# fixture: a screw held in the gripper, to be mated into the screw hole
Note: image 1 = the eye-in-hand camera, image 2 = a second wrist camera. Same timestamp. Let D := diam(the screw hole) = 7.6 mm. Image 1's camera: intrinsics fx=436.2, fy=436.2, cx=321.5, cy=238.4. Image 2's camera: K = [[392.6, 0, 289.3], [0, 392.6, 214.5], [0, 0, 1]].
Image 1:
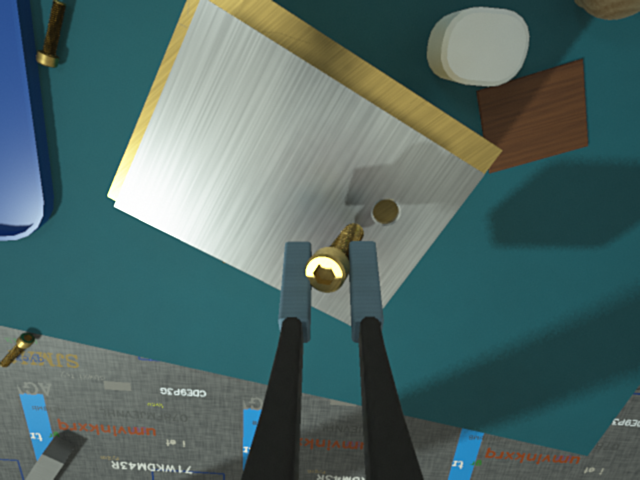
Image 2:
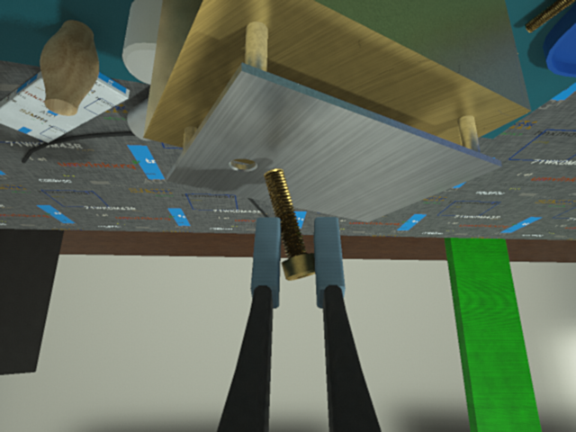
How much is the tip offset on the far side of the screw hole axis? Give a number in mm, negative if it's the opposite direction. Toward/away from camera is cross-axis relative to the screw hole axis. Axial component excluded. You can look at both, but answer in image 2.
-5
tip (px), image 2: (273, 172)
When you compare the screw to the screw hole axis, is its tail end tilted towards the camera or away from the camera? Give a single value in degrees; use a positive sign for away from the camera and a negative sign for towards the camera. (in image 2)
3
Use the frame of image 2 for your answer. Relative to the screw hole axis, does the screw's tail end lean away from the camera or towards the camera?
away
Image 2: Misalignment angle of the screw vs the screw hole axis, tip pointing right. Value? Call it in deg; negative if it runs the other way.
-16
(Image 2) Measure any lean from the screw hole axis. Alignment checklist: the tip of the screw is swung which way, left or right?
left
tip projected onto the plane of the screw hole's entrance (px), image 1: (353, 226)
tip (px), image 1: (353, 232)
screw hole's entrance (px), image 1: (386, 212)
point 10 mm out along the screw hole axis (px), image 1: (390, 225)
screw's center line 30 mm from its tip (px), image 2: (302, 274)
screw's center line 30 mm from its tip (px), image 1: (324, 273)
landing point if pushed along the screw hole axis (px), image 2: (273, 158)
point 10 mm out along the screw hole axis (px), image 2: (241, 196)
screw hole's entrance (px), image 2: (243, 165)
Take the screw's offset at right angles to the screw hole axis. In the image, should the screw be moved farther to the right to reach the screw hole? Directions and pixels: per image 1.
Yes
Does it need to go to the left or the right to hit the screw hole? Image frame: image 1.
right
